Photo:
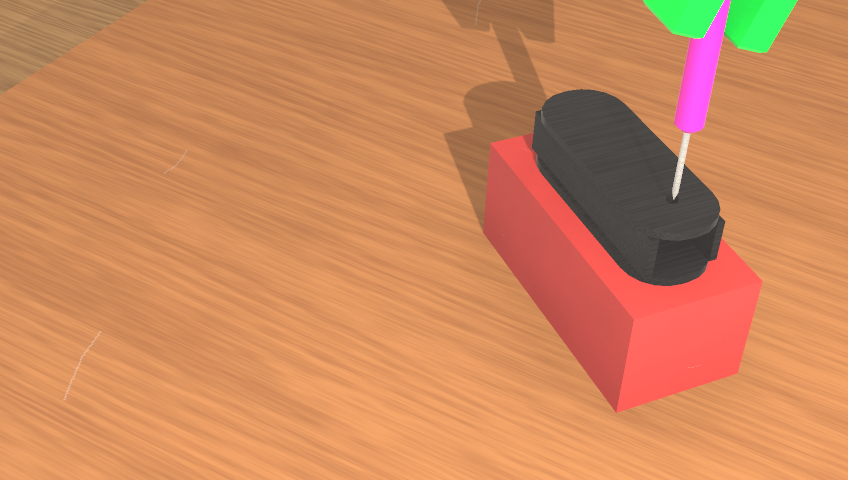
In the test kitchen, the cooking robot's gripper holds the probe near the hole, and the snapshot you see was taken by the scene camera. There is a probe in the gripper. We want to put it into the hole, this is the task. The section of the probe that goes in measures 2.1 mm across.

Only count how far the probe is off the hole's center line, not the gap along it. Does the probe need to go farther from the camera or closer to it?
Farther from the camera, by 5.3 mm.
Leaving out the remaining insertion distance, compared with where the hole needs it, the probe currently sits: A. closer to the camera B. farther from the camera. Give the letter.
A
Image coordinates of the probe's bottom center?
x=673, y=199
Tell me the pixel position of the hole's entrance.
x=672, y=199
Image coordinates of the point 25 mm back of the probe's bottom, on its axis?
x=686, y=136
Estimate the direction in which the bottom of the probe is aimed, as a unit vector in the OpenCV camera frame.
[-0.03, 0.77, 0.64]
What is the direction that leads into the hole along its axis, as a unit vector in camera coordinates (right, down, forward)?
[-0.03, 0.77, 0.64]
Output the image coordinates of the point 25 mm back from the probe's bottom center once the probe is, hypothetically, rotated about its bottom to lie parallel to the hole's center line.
x=686, y=136
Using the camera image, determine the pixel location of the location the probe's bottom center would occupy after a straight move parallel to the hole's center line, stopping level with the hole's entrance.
x=671, y=208
